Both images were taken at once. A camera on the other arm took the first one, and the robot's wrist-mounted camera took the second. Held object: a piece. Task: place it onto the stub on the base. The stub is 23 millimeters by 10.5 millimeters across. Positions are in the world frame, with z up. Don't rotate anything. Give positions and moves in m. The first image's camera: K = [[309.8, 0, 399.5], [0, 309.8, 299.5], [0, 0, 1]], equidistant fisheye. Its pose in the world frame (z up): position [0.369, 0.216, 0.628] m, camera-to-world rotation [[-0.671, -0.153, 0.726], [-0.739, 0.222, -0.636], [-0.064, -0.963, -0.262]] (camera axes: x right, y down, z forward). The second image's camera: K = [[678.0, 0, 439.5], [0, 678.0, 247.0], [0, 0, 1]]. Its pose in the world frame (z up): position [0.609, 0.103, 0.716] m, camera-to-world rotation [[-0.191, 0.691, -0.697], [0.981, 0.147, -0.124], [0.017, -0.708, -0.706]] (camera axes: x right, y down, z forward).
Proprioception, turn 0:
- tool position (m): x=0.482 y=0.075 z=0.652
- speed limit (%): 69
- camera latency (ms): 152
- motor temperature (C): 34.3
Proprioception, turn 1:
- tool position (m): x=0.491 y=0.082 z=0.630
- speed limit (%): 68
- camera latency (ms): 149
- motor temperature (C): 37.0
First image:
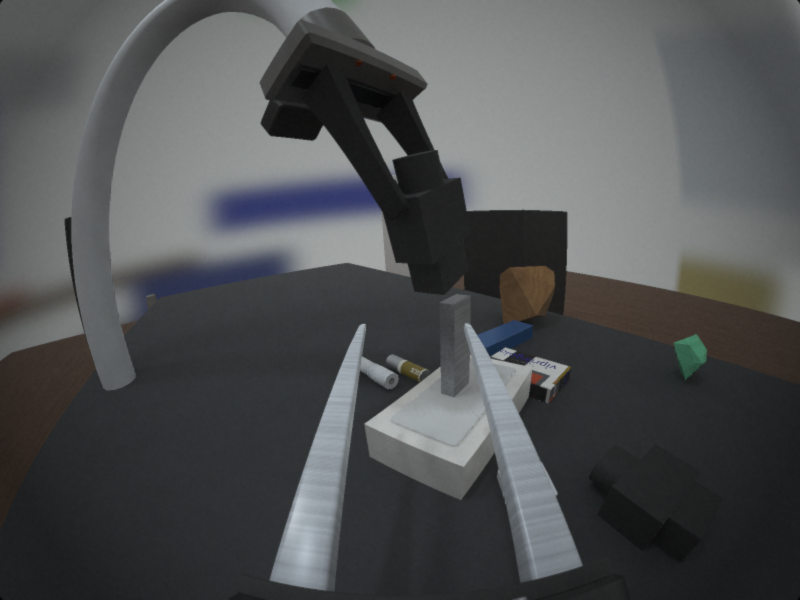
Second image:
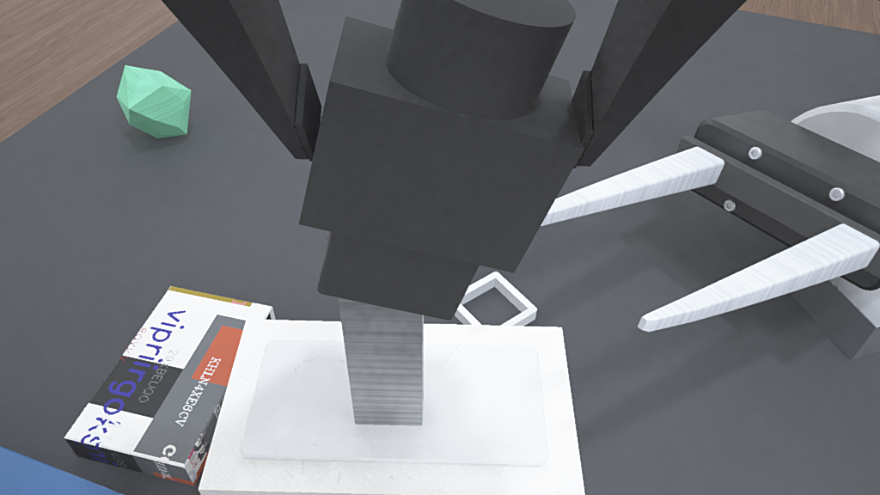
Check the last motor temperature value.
37.0 C
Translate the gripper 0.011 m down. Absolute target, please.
x=0.491 y=0.082 z=0.619
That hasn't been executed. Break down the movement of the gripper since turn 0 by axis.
x=0.009 y=0.007 z=-0.022
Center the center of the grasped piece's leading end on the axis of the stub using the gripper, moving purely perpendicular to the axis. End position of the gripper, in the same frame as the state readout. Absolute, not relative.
x=0.484 y=0.078 z=0.630
